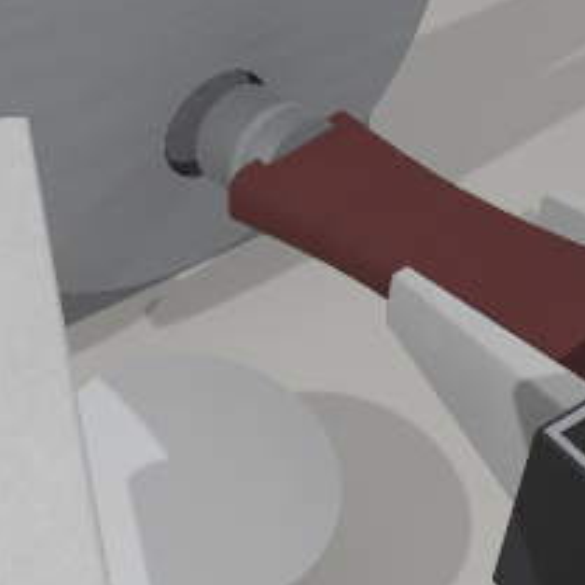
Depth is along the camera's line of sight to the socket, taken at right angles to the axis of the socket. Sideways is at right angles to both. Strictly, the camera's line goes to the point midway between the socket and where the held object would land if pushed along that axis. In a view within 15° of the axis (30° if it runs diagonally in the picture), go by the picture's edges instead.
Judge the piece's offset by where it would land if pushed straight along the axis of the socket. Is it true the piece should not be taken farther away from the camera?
No
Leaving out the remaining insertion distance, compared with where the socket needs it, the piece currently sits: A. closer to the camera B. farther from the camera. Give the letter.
A
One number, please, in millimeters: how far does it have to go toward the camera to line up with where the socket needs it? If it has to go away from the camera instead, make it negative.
-2.2 mm
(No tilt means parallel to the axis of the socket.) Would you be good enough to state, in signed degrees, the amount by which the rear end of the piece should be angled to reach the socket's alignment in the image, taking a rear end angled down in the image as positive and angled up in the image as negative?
+9°
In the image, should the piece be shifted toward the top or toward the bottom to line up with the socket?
Toward the bottom
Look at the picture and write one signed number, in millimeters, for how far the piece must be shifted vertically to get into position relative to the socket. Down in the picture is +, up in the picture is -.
+1.4 mm
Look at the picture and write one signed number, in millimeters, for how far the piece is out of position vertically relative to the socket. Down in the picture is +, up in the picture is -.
-1.4 mm
